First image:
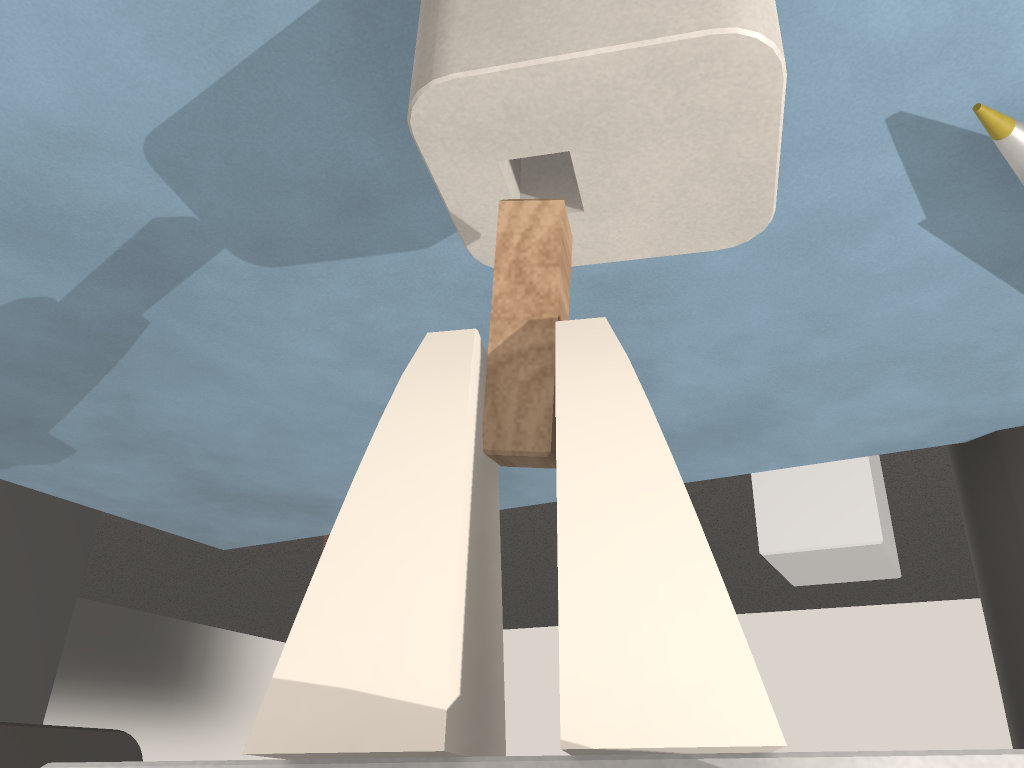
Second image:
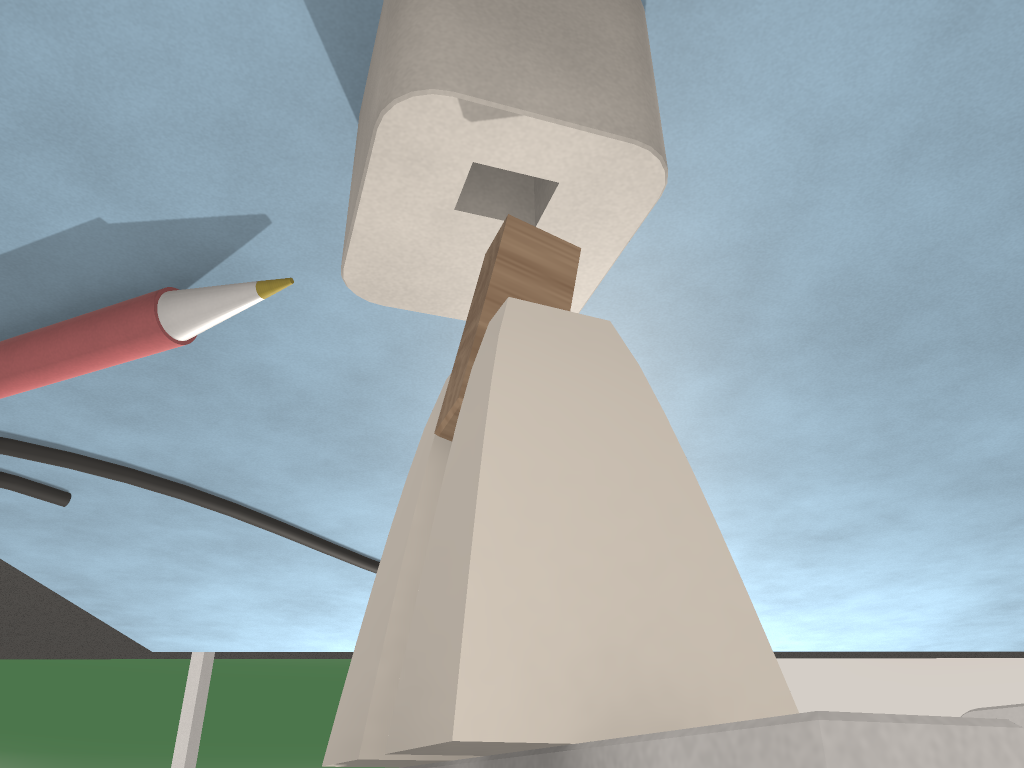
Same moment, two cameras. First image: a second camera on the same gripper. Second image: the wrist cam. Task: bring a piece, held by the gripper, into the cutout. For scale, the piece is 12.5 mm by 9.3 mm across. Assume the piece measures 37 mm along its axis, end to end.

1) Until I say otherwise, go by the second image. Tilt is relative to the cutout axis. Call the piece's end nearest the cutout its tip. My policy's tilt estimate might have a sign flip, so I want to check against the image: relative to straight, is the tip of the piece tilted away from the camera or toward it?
The tip is tilted away from the camera.
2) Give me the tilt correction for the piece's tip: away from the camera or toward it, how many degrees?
Toward the camera, 9.1°
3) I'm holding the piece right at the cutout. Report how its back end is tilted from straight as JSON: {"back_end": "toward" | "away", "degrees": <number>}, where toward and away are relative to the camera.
{"back_end": "toward", "degrees": 9.1}
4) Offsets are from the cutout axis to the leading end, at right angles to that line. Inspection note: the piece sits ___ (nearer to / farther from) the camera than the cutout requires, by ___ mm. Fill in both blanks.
Farther from, 1.8 mm
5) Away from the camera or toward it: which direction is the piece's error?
Away from the camera.
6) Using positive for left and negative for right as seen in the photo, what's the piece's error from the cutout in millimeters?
-4.2 mm
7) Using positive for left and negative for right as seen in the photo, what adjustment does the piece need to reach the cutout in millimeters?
+4.2 mm
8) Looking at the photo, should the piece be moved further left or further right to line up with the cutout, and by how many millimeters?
Further left, 4.2 mm
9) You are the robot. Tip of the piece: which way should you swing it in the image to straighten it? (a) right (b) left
b
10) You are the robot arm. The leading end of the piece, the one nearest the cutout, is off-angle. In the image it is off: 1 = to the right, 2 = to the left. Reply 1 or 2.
1
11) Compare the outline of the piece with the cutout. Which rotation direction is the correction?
Counterclockwise
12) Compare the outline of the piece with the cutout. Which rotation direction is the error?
Clockwise
